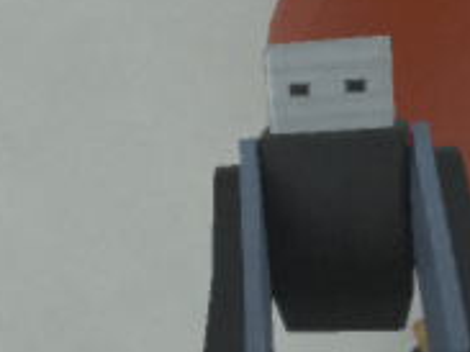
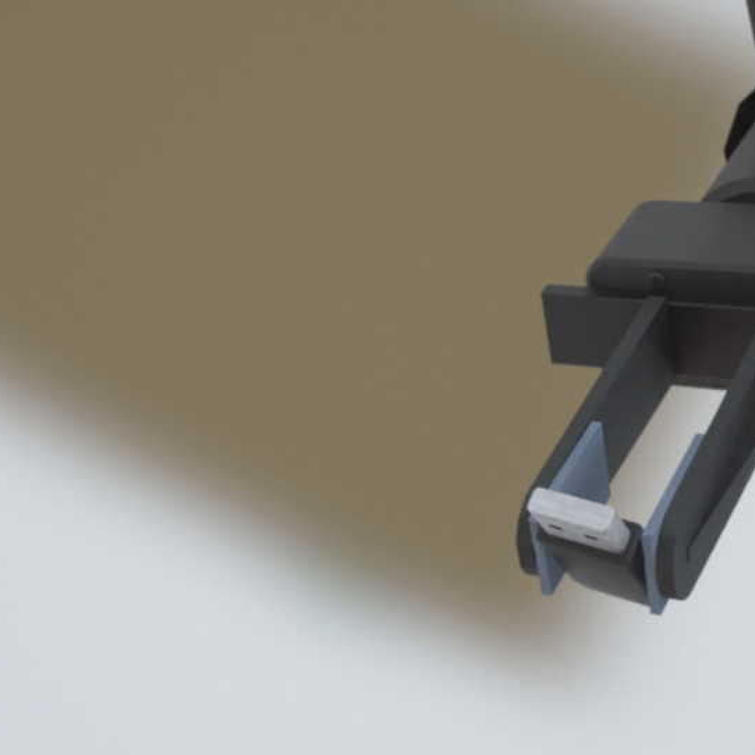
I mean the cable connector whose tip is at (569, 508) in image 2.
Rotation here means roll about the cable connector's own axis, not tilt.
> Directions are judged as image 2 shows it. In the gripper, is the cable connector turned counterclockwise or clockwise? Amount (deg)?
7.1° clockwise
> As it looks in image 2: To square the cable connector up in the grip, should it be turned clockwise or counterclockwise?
counterclockwise
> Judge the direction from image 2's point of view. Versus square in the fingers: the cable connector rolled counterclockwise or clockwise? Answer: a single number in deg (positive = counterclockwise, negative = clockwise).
-7.1
